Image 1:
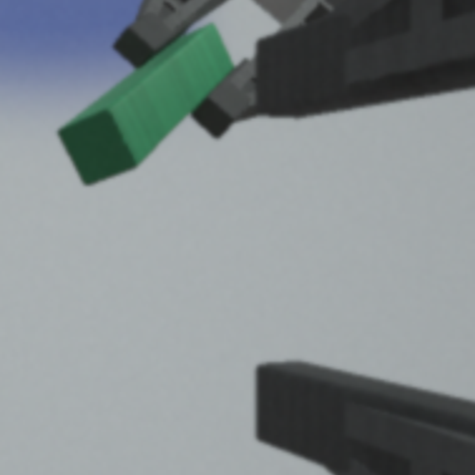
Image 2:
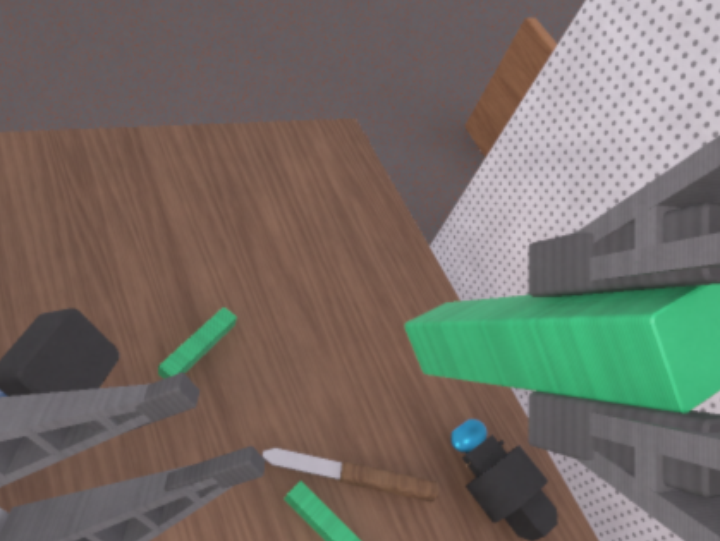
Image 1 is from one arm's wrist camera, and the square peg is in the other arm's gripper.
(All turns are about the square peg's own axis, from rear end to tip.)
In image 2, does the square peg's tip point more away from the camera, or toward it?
Away
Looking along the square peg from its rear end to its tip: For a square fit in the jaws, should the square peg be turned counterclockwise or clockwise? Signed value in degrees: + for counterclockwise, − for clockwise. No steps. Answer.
-24
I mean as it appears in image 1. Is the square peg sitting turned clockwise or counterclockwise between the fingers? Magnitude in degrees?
Clockwise, 24°
